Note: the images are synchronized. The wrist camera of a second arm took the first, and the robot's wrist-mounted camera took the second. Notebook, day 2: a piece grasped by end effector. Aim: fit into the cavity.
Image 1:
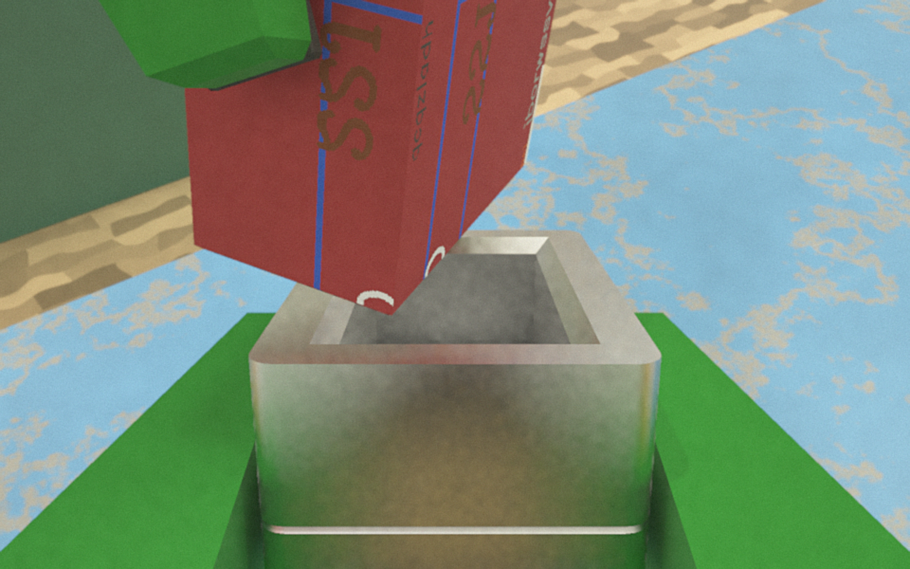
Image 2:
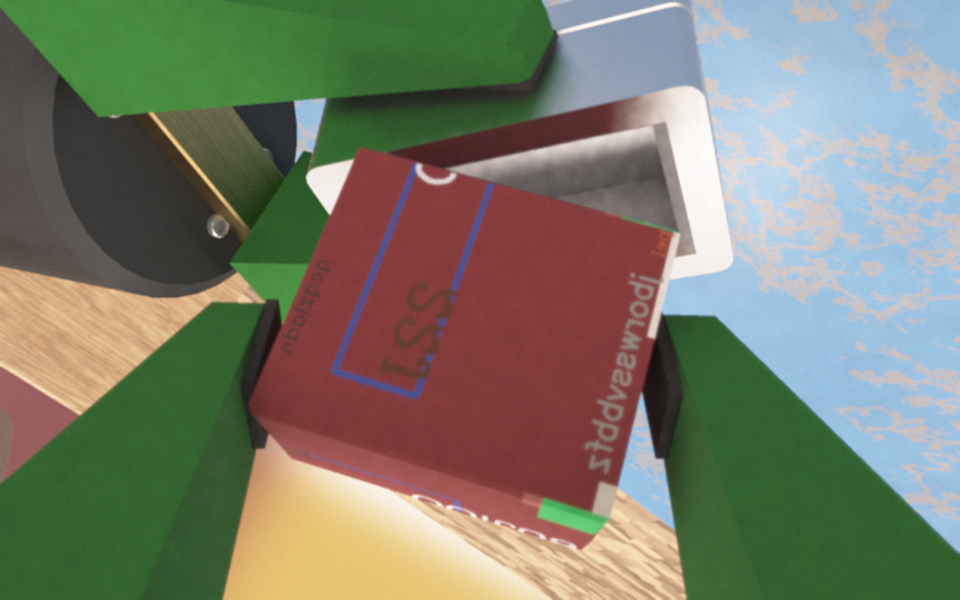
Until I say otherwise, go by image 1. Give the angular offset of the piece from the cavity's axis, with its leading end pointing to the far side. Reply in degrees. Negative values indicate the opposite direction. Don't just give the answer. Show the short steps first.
If it were straight, the piece would be seen about 80° from end-on
It's seen about 61° from end-on
Its tail end leans 80 - 61 = 19° to the near side, so its leading end points to the far side
Answer: 19
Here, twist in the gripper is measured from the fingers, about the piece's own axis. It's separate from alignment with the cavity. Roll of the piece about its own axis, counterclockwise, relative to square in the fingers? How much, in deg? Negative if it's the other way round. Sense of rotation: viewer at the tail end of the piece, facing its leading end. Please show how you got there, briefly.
Across its leading end, its midline runs from (303, 178) to (464, 229)
Square in the fingers, that would run from (304, 177) to (463, 230)
So it's rolled about 2° counterclockwise
Answer: 2
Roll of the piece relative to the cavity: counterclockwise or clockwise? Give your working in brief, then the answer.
Across its leading end, its midline runs from (303, 178) to (464, 229)
Matched to the cavity, that would run from (291, 192) to (471, 214)
So it's rolled about 22° clockwise
Answer: clockwise
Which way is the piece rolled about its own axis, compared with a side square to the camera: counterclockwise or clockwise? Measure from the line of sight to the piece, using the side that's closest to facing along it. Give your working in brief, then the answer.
Across its leading end, its midline runs from (303, 178) to (464, 229)
Square to the camera, that would run from (290, 194) to (471, 211)
So it's rolled about 25° clockwise
Answer: clockwise
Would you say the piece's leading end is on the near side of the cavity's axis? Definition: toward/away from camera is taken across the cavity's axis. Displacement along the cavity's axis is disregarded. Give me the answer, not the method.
no
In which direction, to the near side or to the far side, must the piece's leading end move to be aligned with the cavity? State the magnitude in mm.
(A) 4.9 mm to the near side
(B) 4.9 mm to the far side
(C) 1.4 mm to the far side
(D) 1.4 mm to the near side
D
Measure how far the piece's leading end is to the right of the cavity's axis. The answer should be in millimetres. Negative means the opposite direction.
-8.6
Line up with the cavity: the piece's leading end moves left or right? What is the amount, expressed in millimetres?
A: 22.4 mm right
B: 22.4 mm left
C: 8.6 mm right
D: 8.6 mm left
C
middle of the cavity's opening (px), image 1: (455, 278)
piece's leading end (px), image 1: (381, 203)
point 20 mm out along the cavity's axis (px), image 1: (455, 109)
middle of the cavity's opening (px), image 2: (527, 222)
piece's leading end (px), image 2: (514, 229)
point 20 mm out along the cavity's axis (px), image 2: (523, 335)
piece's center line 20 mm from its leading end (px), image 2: (468, 366)
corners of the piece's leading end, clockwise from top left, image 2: (365, 147), (675, 230), (644, 301), (383, 229)
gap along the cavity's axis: 9.0 mm
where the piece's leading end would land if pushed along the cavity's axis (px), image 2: (516, 180)
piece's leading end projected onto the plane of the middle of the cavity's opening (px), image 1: (383, 276)
